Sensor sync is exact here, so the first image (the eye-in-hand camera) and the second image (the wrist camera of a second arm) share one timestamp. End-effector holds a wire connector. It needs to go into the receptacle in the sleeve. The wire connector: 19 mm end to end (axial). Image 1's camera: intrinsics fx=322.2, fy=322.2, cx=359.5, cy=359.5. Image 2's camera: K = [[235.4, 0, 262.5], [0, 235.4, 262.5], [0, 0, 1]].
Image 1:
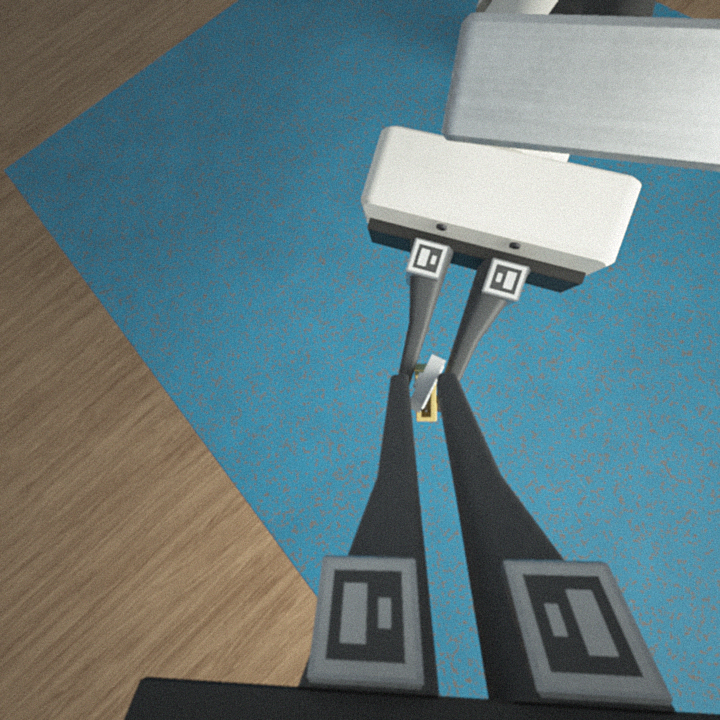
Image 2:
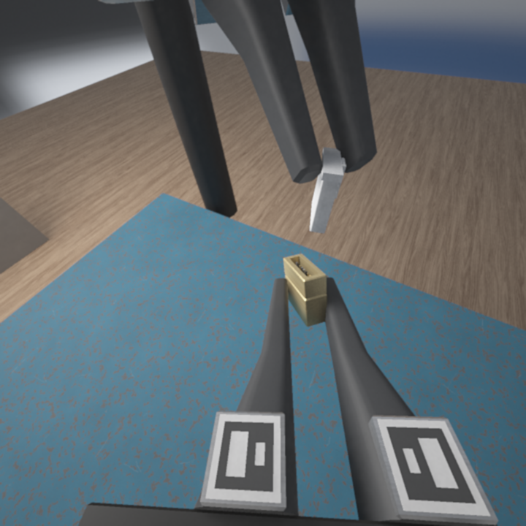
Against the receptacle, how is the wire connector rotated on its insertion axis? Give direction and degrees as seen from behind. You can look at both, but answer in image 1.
Clockwise 27°

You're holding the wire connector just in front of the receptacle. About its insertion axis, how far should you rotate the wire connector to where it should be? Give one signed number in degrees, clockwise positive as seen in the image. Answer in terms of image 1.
-27°

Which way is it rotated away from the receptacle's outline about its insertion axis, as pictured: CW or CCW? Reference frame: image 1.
CW

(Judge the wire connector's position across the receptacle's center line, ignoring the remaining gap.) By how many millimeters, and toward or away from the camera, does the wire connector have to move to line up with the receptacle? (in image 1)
15 mm away from the camera.

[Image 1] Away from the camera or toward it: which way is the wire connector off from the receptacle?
toward

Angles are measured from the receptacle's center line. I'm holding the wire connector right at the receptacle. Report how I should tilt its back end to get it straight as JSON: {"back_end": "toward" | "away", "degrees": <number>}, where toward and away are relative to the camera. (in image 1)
{"back_end": "away", "degrees": 21}

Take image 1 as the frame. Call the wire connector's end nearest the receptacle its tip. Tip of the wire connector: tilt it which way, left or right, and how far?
3° to the left

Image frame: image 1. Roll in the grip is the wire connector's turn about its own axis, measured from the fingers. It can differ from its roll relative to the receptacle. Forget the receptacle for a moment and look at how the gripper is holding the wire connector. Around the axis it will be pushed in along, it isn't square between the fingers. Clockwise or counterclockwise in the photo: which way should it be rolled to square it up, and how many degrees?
counterclockwise, 29 degrees
